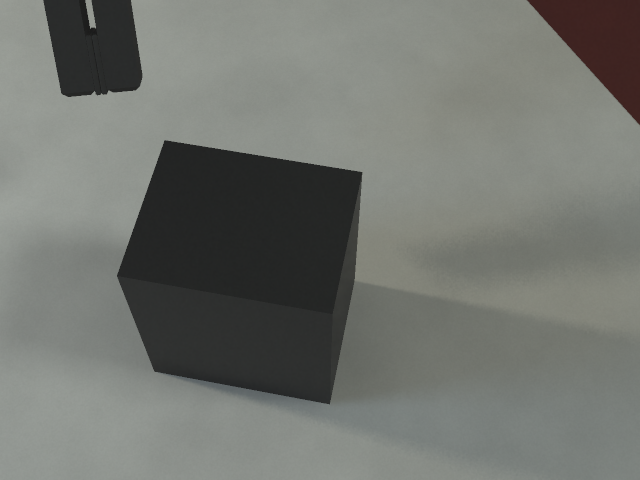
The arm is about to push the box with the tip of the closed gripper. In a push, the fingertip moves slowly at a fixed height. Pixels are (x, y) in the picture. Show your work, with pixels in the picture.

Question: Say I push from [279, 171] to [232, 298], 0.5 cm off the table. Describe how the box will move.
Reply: Center of mass: [251, 278]
Looking along the push, its line passes 1.3 cm right of the center of mass.
Pushing on the right turns it counterclockwise.
Answer: It slides, and turns counterclockwise by about 25° (seen from above).
